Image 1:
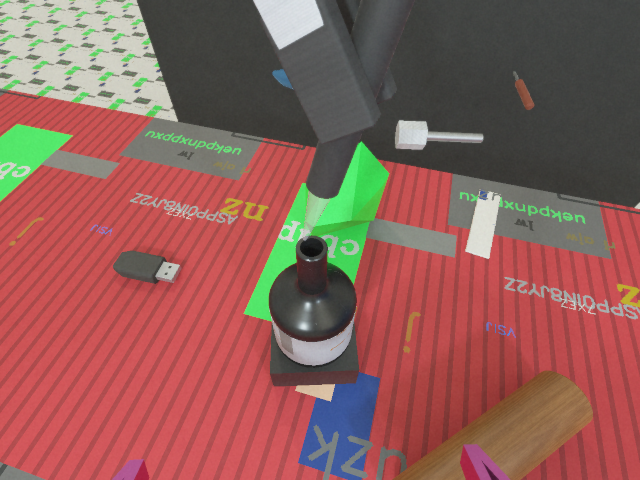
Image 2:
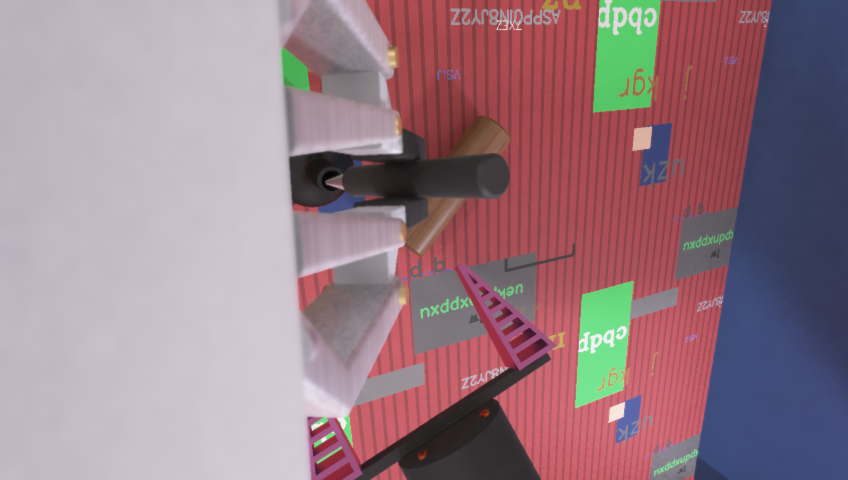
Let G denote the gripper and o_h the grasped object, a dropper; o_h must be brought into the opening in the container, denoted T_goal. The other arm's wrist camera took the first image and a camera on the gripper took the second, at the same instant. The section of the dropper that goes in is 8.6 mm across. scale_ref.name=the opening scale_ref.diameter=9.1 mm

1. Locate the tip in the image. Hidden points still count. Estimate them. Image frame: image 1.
(304, 238)

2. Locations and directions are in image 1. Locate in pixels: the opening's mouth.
(311, 247)

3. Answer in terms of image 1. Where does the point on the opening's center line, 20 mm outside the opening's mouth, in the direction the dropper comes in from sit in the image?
(310, 213)

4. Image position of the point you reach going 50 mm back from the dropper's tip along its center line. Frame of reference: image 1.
(344, 124)

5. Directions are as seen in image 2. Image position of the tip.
(327, 182)

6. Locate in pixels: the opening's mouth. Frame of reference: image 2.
(331, 180)

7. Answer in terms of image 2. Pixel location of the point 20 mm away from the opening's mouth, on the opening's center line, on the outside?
(343, 189)

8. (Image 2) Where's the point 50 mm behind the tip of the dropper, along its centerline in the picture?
(387, 180)

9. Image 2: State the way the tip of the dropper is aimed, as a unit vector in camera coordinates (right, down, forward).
[-0.58, -0.07, 0.81]

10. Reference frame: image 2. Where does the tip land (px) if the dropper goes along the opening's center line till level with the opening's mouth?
(325, 180)

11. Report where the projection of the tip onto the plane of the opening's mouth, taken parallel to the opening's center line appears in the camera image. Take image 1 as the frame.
(304, 245)

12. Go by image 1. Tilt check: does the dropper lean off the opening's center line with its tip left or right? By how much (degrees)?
Left, 15 degrees

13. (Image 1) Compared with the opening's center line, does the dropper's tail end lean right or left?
Right

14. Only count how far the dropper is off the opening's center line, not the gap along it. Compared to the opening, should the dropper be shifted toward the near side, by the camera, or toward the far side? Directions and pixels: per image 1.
Toward the near side, 1.3 mm.

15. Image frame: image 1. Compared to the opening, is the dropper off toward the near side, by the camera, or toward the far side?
Toward the far side, 1.3 mm.

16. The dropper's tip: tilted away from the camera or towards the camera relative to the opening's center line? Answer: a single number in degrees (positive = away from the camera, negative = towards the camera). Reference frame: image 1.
-5

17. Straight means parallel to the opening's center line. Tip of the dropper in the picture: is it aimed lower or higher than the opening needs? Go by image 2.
lower

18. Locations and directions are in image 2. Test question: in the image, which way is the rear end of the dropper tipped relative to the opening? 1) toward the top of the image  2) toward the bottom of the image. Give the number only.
1
